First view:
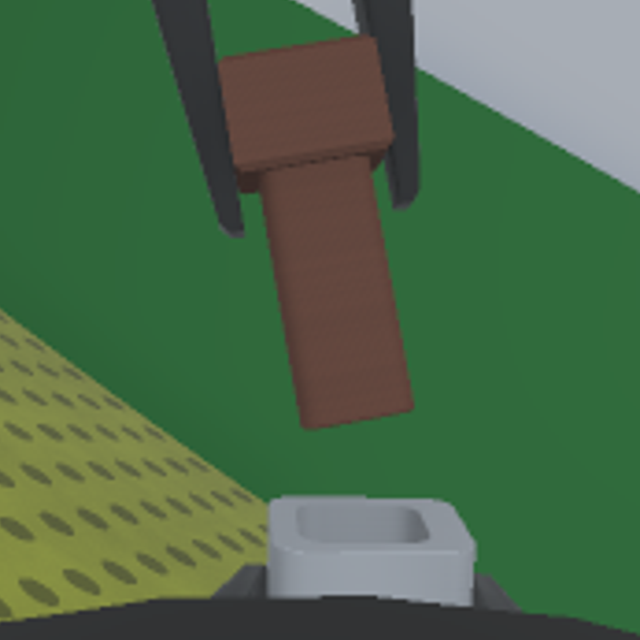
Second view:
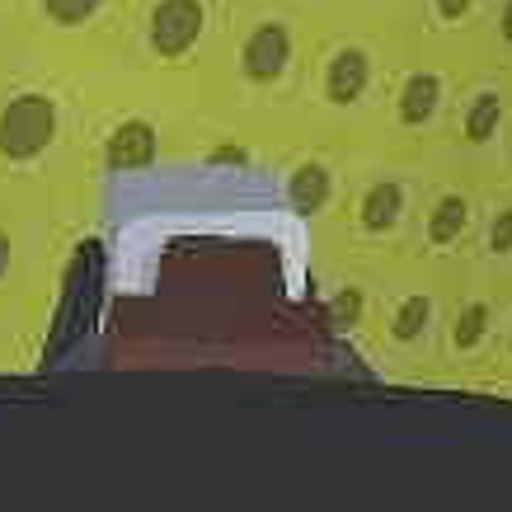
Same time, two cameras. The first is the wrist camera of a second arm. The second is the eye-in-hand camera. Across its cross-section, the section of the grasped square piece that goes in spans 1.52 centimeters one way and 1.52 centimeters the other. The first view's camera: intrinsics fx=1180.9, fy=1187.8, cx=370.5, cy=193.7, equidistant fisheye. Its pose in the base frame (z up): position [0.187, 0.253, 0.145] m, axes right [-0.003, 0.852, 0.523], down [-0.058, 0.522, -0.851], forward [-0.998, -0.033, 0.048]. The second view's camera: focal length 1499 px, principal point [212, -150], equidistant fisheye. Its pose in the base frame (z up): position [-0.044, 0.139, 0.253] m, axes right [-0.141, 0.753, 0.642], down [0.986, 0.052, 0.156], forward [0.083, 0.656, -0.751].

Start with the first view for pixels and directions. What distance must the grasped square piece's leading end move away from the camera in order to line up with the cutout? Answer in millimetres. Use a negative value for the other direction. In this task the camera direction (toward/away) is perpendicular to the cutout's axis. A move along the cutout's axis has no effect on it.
-7

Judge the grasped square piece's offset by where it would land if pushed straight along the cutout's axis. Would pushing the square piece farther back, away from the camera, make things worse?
Yes

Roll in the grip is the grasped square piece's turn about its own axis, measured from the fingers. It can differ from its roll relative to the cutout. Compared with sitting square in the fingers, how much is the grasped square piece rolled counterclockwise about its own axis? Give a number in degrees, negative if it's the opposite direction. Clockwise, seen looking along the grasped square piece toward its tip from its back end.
0

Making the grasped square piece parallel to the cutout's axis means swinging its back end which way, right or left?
right

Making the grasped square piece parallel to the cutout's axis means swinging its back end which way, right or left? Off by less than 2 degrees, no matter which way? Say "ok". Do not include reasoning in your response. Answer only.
right

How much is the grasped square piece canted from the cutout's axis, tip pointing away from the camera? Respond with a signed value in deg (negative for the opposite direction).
-9

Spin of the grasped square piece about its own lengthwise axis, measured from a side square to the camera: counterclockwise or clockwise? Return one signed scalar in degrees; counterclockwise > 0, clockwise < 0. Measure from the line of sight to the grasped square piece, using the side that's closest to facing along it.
4
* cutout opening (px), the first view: [361, 523]
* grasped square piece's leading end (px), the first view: [356, 419]
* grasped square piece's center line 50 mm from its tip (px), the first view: [293, 65]
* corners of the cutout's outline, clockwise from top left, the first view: [294, 503], [416, 505], [435, 543], [299, 542]
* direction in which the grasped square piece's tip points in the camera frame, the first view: [0.18, 0.97, -0.13]
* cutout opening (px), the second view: [203, 296]
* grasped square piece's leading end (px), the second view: [220, 293]
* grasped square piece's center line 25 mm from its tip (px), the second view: [218, 360]
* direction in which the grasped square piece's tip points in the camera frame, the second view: [0.02, -0.01, 1.00]
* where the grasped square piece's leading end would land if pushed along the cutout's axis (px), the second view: [202, 249]
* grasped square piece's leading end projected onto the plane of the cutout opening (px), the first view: [352, 507]
